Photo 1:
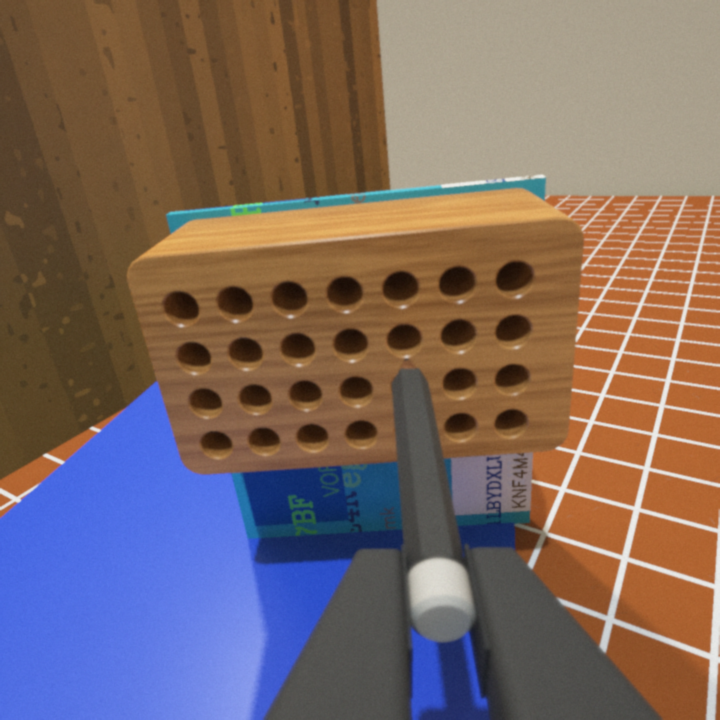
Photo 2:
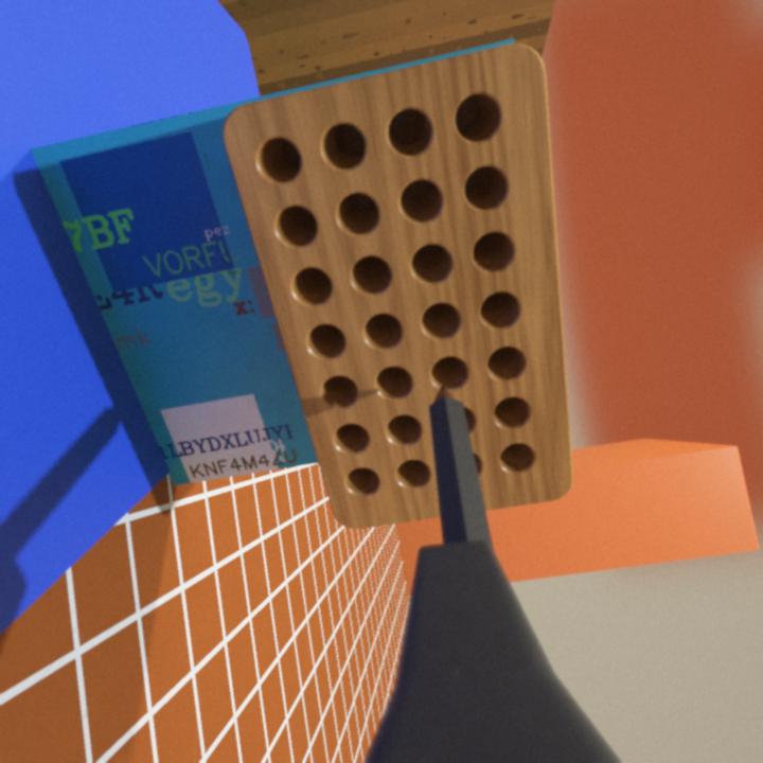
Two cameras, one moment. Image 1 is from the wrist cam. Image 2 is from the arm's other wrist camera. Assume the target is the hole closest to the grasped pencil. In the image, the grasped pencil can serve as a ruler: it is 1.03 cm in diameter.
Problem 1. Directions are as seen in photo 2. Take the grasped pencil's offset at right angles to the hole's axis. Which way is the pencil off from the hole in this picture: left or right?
left
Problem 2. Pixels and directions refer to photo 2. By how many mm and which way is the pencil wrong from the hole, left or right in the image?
3 mm left
